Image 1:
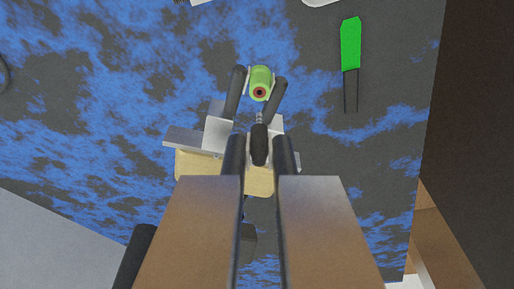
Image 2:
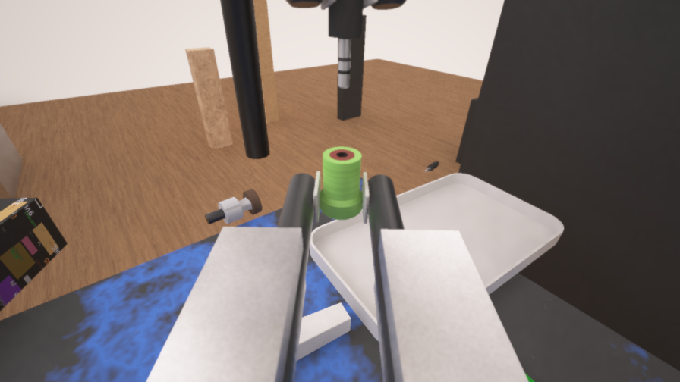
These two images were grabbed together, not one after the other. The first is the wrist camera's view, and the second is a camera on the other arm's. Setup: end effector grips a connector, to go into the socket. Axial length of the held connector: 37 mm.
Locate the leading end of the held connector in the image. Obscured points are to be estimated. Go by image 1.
(259,114)
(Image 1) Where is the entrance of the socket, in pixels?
(259,92)
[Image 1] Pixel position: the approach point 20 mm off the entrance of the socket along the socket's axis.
(259,110)
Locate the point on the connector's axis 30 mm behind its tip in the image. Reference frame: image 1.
(259,151)
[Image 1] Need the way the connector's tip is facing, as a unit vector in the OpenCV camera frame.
[0.00, -0.71, 0.71]
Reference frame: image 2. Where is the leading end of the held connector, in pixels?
(343,87)
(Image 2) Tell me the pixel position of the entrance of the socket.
(342,154)
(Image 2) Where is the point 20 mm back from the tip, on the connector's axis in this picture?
(345,11)
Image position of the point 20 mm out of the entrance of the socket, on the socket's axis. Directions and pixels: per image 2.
(343,97)
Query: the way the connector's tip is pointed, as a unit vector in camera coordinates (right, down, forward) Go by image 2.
[-0.02, 0.84, 0.54]
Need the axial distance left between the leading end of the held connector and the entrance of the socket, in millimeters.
23.0 mm
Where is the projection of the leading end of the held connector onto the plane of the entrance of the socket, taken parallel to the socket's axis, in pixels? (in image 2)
(342,154)
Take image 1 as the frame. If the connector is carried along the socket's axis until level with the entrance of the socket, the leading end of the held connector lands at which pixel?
(259,92)
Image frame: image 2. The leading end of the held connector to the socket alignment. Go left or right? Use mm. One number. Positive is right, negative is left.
-0.1
